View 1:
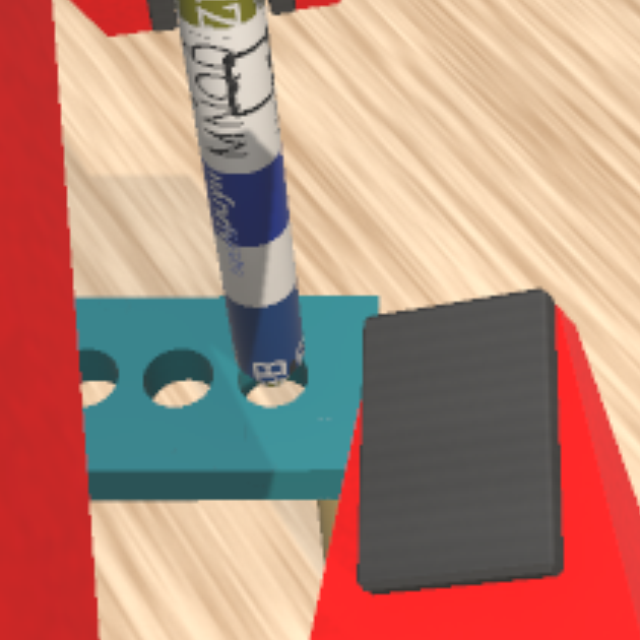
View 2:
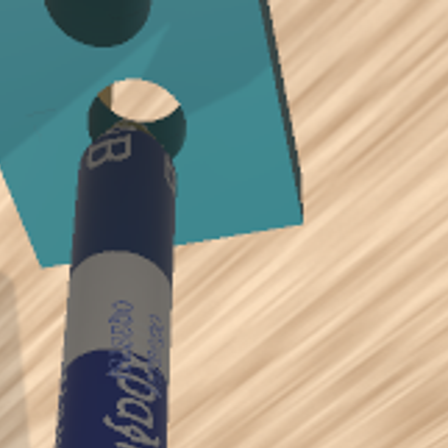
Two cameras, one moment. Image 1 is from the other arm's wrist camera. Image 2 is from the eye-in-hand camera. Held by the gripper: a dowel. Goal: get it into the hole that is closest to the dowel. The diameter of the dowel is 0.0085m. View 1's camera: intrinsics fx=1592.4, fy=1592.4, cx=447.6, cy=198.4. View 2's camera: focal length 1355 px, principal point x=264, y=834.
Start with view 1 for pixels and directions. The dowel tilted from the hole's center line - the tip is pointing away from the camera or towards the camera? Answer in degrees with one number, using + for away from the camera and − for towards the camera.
0
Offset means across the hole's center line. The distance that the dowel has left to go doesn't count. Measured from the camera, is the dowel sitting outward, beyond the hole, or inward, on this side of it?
Inward
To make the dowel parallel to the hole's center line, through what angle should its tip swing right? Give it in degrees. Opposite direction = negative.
0
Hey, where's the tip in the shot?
x=273, y=375
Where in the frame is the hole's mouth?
x=273, y=377
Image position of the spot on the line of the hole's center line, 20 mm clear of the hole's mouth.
x=258, y=276
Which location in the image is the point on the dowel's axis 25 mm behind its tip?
x=254, y=246
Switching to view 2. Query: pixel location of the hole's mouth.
x=137, y=126
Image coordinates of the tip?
x=130, y=137
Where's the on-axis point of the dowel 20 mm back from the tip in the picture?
x=120, y=299
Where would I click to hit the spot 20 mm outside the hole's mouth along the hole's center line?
x=127, y=286
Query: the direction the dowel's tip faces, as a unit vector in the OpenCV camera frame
[0.00, -0.89, 0.45]
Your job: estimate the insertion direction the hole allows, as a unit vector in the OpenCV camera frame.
[0.00, -0.89, 0.45]
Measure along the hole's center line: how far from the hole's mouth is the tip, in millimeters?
1 mm
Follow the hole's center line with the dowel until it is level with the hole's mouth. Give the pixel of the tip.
x=130, y=129
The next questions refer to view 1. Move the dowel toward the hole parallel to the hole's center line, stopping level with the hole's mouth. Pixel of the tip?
x=273, y=381
